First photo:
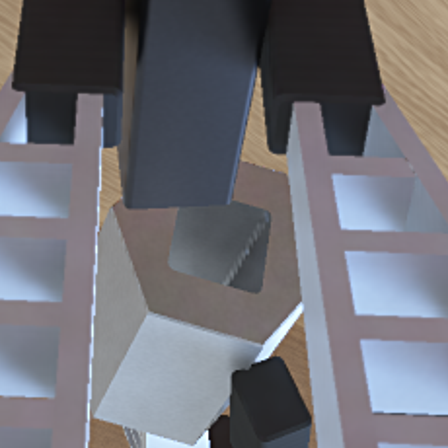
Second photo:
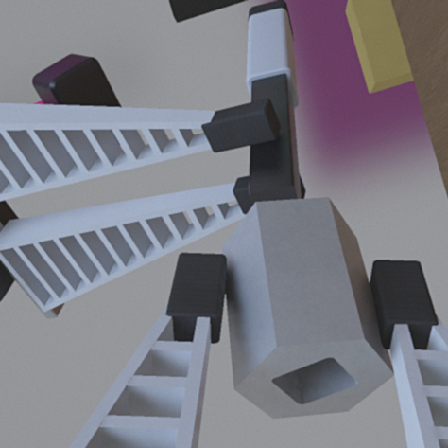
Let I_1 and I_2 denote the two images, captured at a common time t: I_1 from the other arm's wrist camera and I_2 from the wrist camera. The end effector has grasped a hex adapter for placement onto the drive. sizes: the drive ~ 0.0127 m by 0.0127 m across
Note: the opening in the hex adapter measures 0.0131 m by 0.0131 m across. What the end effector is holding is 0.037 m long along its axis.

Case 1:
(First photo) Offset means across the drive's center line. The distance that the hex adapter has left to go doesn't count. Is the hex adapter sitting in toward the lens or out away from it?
out

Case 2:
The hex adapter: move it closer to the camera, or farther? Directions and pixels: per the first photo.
Closer

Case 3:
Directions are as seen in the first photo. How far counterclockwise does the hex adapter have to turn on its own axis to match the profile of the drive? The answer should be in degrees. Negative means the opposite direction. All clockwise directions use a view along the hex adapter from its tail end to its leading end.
-16

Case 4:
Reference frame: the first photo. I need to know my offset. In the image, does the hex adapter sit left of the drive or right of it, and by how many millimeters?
Right of it, 8 mm

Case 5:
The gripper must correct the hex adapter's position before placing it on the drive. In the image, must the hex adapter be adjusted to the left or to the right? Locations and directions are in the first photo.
To the left

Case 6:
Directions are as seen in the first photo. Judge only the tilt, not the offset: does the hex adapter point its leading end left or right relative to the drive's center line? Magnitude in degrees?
10 deg right

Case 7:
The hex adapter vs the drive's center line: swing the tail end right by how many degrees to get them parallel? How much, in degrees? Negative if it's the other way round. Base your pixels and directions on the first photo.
+10
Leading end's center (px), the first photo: (220, 239)
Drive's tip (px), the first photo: (172, 161)
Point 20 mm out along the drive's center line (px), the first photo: (160, 249)
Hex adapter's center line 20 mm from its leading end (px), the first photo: (184, 302)
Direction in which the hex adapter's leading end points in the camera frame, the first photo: [0.19, -0.63, -0.75]
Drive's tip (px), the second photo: (276, 208)
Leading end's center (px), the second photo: (289, 241)
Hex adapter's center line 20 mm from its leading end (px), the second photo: (302, 311)
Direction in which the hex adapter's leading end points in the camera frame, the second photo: [-0.11, -0.76, 0.64]
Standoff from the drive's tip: 26 mm
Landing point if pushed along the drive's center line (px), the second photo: (286, 176)
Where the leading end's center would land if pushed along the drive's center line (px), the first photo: (243, 124)

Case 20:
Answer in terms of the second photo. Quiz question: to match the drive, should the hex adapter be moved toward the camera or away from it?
Away from it

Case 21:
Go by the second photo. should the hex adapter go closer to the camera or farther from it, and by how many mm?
farther from the camera, 10 mm
